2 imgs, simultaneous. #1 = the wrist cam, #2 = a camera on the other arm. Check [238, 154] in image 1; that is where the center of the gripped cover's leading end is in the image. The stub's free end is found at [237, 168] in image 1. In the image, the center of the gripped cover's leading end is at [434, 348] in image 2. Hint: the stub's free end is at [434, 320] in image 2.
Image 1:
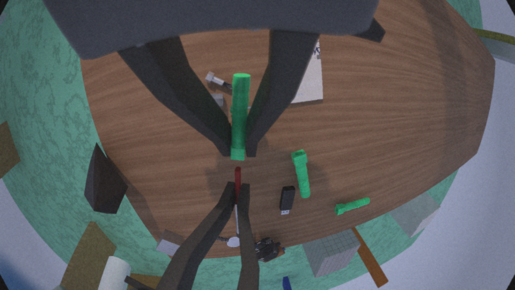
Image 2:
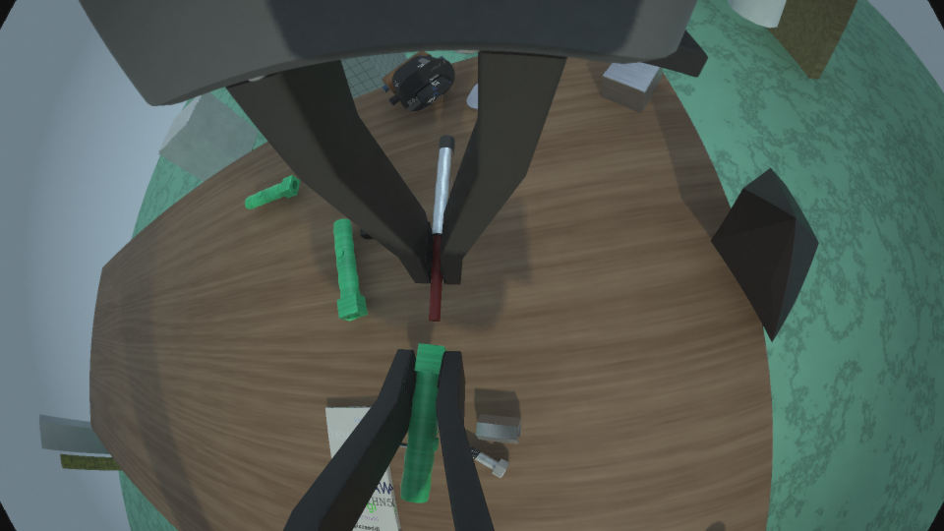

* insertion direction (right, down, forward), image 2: [0.03, -0.96, 0.27]
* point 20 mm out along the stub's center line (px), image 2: [432, 364]

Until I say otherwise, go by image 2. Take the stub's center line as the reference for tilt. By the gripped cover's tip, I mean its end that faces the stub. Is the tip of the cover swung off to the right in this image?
Yes.

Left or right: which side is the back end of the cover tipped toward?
Left
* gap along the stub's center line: 12 mm
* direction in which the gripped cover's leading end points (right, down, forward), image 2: [0.11, -0.89, 0.43]

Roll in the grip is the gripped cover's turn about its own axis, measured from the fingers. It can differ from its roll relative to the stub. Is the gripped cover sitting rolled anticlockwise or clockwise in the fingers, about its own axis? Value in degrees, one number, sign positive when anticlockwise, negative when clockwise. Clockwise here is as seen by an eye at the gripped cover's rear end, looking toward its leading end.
-0.4
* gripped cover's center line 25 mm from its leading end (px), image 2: [427, 401]
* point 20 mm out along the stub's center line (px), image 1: [237, 149]
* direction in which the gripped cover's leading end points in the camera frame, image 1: [-0.09, 0.81, 0.57]

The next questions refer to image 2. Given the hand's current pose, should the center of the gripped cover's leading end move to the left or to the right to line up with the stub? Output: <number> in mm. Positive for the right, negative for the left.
-1

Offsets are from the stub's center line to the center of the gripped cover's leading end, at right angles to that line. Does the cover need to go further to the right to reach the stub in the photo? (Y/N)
N
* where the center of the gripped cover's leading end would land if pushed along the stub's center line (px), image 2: [436, 321]

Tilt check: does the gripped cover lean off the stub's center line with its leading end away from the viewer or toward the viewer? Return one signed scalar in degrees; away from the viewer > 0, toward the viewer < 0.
9.6

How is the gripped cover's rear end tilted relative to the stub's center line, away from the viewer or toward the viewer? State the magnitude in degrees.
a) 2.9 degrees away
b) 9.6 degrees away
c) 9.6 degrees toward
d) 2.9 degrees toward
c
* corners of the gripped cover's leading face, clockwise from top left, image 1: [233, 148], [245, 150], [244, 160], [230, 159]
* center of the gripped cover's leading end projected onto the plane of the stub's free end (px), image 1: [238, 166]
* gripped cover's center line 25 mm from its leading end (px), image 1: [239, 130]
